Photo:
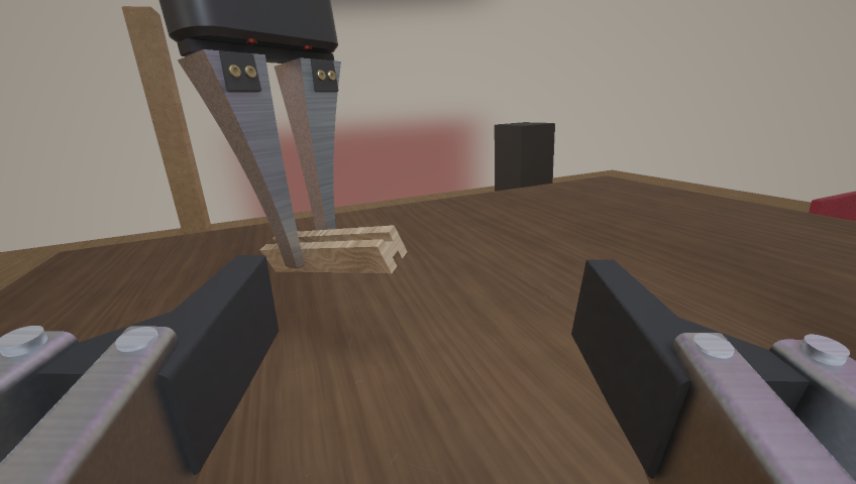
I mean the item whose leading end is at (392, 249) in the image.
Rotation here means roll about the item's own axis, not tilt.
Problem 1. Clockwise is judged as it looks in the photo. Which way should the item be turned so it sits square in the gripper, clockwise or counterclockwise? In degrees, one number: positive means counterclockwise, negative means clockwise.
-20.9

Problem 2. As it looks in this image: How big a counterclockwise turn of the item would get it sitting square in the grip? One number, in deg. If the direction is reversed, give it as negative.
-20.9

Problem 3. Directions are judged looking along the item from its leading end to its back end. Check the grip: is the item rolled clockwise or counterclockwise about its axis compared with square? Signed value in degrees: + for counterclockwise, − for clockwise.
20.9
